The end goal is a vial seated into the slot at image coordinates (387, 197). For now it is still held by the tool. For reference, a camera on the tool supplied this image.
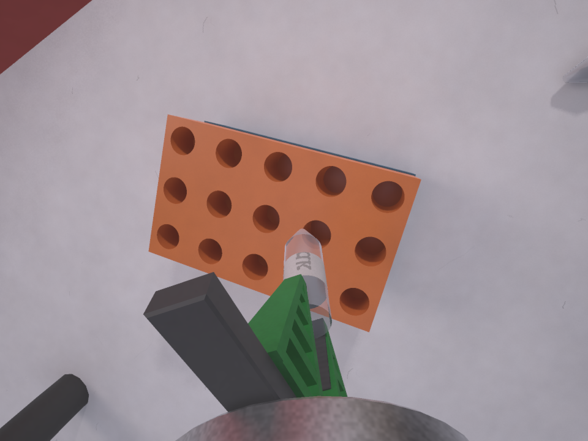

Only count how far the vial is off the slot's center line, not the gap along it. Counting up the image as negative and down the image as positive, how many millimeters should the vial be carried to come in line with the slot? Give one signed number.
-16 mm

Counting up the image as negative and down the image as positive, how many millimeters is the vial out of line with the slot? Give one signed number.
+16 mm

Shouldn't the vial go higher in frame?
Yes

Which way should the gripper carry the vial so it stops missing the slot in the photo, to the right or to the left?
It should carry it to the right.

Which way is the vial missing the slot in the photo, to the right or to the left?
It's missing it to the left.

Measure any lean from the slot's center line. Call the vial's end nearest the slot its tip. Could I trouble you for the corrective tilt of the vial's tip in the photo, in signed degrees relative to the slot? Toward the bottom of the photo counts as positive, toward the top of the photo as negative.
+19°

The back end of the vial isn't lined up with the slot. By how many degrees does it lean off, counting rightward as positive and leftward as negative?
+15°

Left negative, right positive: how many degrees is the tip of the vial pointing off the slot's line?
-15°
